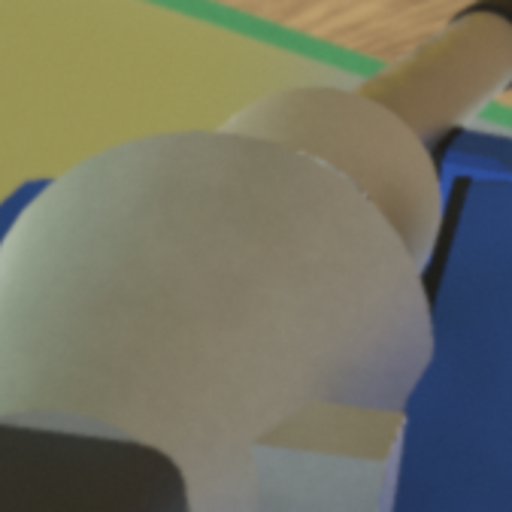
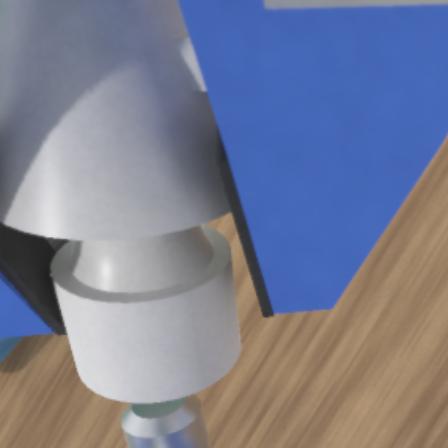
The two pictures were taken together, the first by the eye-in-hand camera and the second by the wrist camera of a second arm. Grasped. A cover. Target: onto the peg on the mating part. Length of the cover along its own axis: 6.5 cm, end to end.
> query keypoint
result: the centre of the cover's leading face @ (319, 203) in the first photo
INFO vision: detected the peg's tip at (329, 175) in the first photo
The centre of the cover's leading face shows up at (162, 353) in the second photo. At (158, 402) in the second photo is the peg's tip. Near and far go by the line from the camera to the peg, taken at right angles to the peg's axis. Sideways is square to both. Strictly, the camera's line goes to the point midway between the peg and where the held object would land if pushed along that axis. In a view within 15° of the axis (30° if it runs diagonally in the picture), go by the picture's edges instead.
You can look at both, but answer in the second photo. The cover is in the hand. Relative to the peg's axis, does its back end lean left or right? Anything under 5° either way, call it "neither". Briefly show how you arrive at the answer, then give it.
Leading end at (162, 353)
30 mm back along its center line: (126, 164)
If it were straight, that would be at (113, 158)
The difference has a component of 11.3 px right
At about 8.52 px/mm, that's 11.3 / 8.52 = 1.3 mm
Its back end leans asin(1.3 / 30) = 2° that way, so its leading end points left
So: neither

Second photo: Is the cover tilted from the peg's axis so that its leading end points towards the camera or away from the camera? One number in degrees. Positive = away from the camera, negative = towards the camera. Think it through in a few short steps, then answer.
Leading end at (162, 353)
30 mm back along its center line: (126, 164)
If it were straight, that would be at (113, 158)
The difference has a component of 6.5 px towards the camera
At about 2.53 px/mm, that's 6.5 / 2.53 = 2.6 mm
Its back end leans asin(2.6 / 30) = 5° that way, so its leading end points away from the camera
So: +5
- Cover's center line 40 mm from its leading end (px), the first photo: (141, 429)
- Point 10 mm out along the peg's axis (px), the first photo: (291, 205)
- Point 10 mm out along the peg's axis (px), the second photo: (144, 348)
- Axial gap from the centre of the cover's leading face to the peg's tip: 9.0 mm
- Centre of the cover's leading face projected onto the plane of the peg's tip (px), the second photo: (173, 401)
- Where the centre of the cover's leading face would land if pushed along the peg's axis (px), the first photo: (351, 176)
